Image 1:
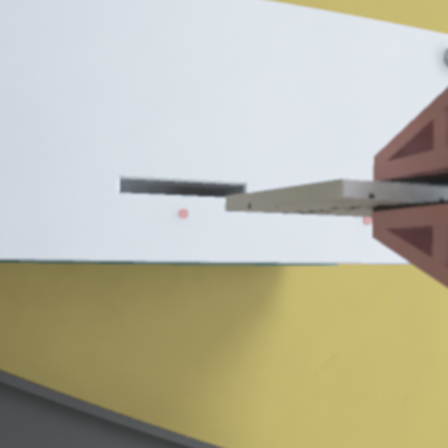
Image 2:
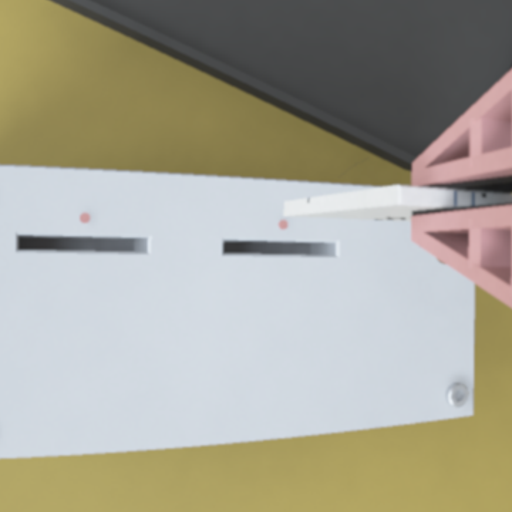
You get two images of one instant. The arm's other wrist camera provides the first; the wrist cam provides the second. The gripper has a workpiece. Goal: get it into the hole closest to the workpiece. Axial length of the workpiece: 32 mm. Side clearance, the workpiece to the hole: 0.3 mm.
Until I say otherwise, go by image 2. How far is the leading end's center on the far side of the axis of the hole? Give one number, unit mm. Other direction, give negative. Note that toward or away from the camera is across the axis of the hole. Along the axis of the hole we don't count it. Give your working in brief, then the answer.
Image 2: leading end at (356, 212), hole at (282, 247)
Image 1: leading end at (302, 207), hole at (184, 188)
Let g be the gap along the axis, d the offset away from image 2's camera, and s the offset downward in image 2
s ≈ -5.1 mm
In image 2 it looks 11.4 mm out along the axis: 0.39 g + 0.92 d + 0.04 s = 11.4
In image 1 it looks 16.1 mm out along the axis: 0.32 g - 0.94 d + 0.12 s = 16.1
Solving: g = 39.8 mm, d = -4.2 mm
Answer: -4.2
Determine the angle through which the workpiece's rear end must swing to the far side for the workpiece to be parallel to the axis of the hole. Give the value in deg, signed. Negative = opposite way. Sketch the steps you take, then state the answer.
If it were straight, the workpiece would be seen about 29° from end-on
It's seen about 28° from end-on
Its rear end leans 29 - 28 = 1° to the near side, so its leading end points to the far side
Answer: 1
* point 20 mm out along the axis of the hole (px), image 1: (222, 181)
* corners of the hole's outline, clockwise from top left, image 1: (120, 178), (245, 184), (244, 198), (119, 193)
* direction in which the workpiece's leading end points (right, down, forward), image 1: [-0.57, 0.00, 0.82]
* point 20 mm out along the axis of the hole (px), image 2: (327, 246)
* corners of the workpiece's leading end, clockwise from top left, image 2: (283, 201), (423, 209), (423, 222), (283, 216)
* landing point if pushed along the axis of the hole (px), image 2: (260, 223)
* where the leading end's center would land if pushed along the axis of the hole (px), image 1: (207, 215)
